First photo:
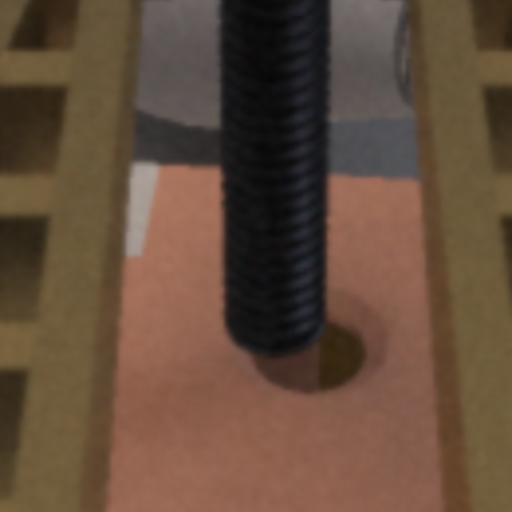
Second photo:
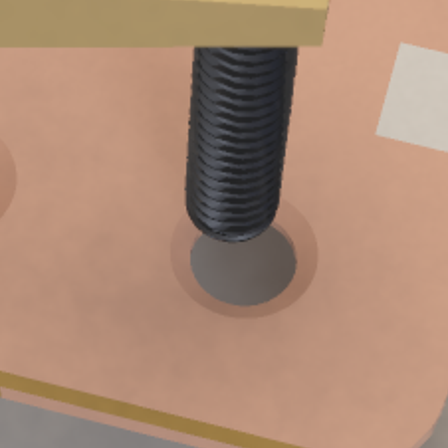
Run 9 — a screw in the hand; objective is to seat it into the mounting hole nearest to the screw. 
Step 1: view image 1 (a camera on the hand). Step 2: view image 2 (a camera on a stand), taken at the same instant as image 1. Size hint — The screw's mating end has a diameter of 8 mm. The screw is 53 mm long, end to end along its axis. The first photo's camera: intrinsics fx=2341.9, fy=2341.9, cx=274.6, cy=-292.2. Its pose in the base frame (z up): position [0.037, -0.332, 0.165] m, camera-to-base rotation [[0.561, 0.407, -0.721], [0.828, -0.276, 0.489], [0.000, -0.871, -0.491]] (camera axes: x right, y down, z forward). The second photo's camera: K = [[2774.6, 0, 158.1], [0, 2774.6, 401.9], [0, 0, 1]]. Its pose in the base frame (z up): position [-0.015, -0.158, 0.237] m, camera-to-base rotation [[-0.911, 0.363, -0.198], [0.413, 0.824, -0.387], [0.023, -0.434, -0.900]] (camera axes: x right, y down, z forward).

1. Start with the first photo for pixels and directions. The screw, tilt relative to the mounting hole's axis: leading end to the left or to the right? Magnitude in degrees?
0.0°

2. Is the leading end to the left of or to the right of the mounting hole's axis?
Left

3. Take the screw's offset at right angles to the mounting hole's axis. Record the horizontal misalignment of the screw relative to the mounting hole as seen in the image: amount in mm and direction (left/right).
3 mm left

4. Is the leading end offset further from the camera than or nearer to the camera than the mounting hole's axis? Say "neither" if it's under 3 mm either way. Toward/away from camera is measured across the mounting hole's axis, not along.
neither
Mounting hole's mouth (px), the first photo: (308,339)
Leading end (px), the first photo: (274,323)
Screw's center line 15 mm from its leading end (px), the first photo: (274,171)
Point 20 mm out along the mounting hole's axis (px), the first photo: (310,138)
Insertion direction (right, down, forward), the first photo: [0.00, 0.87, 0.49]
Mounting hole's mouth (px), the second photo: (244,252)
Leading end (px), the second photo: (231,203)
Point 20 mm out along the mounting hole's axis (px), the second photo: (257,127)
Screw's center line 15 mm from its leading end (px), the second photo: (240,107)
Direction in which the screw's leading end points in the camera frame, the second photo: [-0.02, 0.43, 0.90]
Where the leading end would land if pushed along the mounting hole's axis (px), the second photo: (229,223)
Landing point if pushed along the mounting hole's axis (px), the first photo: (274,355)
